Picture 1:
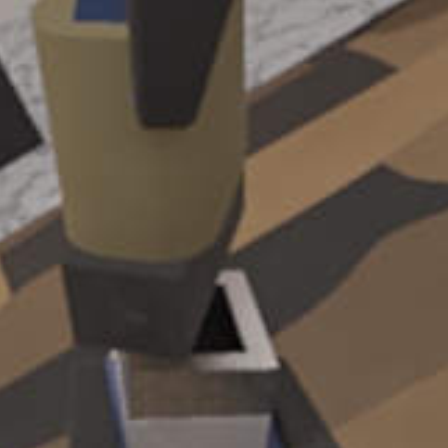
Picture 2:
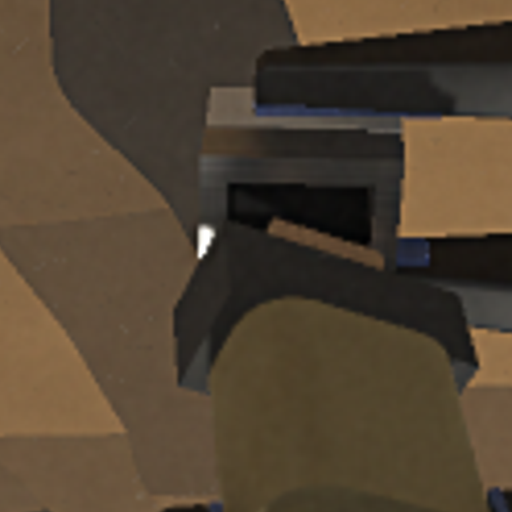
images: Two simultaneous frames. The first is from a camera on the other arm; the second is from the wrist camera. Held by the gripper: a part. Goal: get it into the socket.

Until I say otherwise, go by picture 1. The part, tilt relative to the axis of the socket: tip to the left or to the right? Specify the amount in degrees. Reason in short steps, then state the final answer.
Tip at (168, 313)
30 mm back along its center line: (154, 156)
If it were straight, that would be at (180, 140)
The difference has a component of 23.9 px to the left
At about 7.01 px/mm, that's 23.9 / 7.01 = 3.4 mm
Its rear end leans asin(3.4 / 30) = 7° that way, so its tip points to the right
Final answer: right, 7 degrees
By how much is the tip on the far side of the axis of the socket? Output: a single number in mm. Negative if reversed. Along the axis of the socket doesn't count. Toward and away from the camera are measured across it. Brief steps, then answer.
Picture 1: tip at (168, 313), socket at (190, 317)
Picture 2: tip at (309, 264), socket at (299, 232)
Let g be the gap along the axis, d the offset away from picture 1's camera, and s the offset to the right in picture 1
s ≈ -3.6 mm
In picture 1 it looks 0.5 mm out along the axis: 0.83 g + 0.56 d + 0.01 s = 0.5
In picture 2 it looks 1.6 mm across the axis (right is positive): -0.98 d + 0.19 s = 1.6
Solving: g = 2.2 mm, d = -2.3 mm
Final answer: -2.3
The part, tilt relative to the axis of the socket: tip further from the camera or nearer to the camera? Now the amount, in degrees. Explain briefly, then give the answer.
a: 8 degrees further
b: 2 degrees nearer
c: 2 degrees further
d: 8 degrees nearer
If it were straight, the part would be seen about 56° from end-on
It's seen about 48° from end-on
Its rear end leans 56 - 48 = 8° nearer to the camera, so its tip points further from the camera
Final answer: a
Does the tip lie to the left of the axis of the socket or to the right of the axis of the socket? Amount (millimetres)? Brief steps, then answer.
Tip at (168, 313), socket at (190, 317)
Gap along the axis ≈ 2.2 mm
Pushed straight in, it lands at (167, 324)
Its miss has a component of 22.2 px to the left
Scale that way ≈ 6.11 px/mm
Offset = 22.2 / 6.11 = 3.6 mm
Final answer: left, 3.6 mm
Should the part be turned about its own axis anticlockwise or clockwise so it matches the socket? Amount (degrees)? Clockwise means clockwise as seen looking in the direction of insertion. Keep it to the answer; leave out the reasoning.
anticlockwise, 24 degrees
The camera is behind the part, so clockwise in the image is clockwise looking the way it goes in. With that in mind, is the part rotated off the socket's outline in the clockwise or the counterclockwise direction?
It's rotated off in the clockwise direction.
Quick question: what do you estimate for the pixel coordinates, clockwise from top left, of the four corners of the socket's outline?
(140, 287), (222, 285), (244, 351), (154, 354)
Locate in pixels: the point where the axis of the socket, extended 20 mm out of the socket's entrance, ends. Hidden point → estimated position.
(199, 209)
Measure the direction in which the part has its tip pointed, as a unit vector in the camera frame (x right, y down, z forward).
[0.13, 0.72, 0.68]
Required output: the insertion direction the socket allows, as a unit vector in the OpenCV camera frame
[0.00, 0.81, 0.58]
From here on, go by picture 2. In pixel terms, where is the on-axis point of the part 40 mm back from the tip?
(344, 464)
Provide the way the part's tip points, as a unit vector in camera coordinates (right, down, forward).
[-0.05, -0.72, 0.69]
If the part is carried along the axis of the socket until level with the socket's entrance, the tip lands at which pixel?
(309, 256)
